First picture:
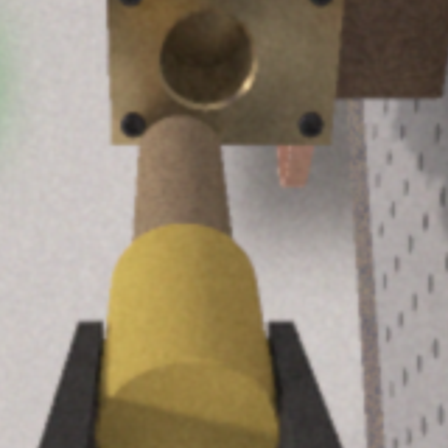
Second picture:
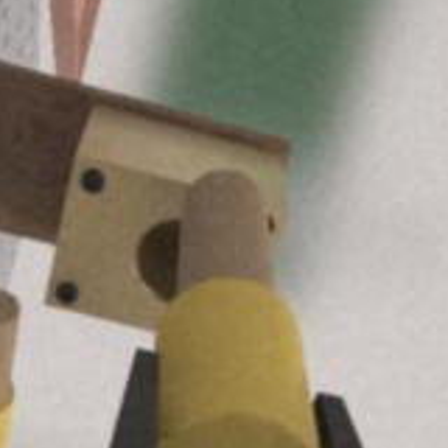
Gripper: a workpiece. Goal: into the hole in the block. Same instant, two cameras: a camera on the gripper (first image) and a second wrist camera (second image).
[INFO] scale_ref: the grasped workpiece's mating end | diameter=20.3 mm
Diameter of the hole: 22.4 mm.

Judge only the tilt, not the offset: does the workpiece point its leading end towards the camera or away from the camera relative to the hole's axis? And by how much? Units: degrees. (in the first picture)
0.2 deg away
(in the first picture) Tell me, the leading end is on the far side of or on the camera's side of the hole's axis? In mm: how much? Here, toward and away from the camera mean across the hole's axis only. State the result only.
19.9 mm to the far side
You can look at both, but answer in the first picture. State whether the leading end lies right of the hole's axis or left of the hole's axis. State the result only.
Left
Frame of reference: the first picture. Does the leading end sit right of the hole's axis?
No
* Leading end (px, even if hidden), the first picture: (180, 154)
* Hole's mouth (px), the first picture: (206, 60)
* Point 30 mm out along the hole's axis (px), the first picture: (211, 101)
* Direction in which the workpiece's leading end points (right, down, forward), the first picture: [0.00, -0.50, 0.87]
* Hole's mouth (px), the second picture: (178, 262)
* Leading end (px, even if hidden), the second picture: (224, 208)
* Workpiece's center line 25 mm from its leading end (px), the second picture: (225, 250)
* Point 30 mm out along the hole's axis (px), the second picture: (174, 316)
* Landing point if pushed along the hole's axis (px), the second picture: (224, 196)
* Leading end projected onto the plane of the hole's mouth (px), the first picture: (179, 142)
